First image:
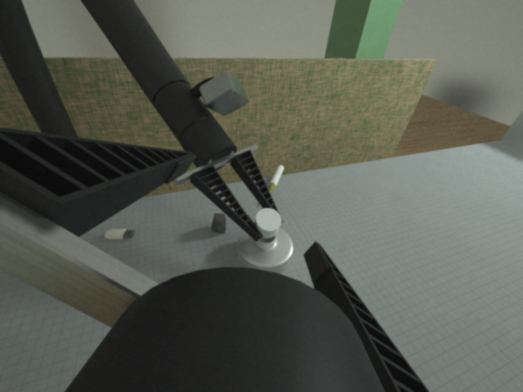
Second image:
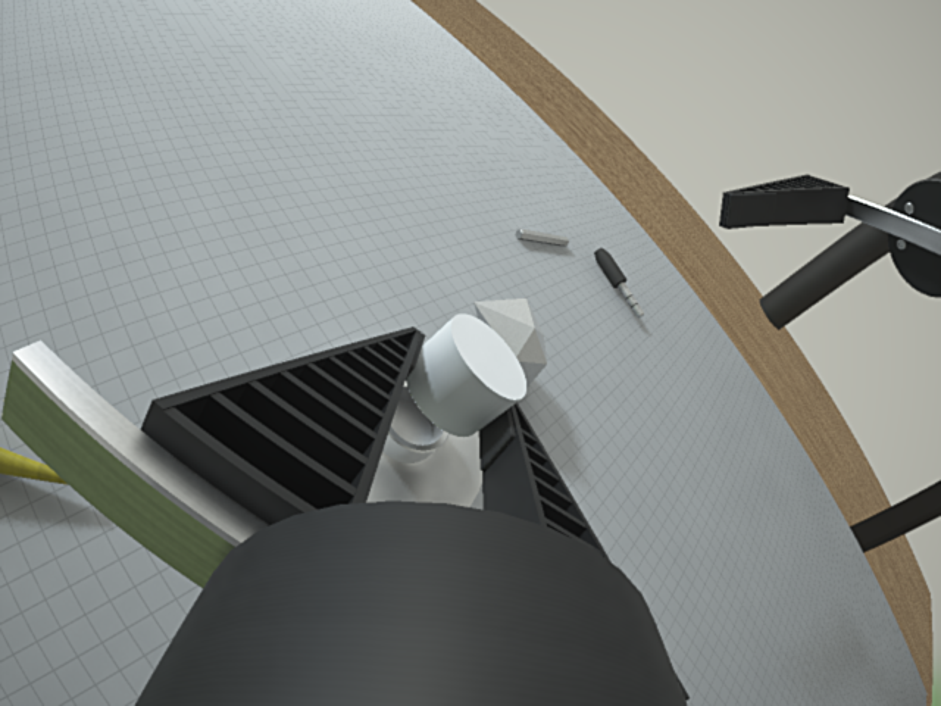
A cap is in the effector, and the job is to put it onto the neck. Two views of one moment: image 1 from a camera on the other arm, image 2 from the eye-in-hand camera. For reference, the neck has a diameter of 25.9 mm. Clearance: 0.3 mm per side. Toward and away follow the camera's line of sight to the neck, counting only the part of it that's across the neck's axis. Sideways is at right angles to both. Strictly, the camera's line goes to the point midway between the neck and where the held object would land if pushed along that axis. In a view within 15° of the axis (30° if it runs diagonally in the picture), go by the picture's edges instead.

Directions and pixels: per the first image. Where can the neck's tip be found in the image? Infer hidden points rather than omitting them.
(266, 236)

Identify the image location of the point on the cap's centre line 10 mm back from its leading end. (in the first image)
(267, 223)

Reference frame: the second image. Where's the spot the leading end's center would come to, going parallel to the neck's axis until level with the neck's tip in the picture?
(418, 418)

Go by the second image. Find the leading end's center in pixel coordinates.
(443, 394)

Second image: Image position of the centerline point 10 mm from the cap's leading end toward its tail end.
(466, 375)

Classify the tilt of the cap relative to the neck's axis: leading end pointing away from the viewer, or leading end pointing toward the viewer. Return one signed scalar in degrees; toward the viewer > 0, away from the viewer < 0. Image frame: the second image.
17

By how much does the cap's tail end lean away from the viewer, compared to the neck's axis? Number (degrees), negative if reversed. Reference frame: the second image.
17

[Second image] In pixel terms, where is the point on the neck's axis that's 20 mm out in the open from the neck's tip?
(446, 385)

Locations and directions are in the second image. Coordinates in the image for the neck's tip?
(416, 414)

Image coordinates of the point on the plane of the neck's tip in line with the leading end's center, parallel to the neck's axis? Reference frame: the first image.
(264, 236)

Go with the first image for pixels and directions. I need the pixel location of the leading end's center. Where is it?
(265, 227)

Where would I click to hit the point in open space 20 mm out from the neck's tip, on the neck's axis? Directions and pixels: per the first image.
(267, 224)
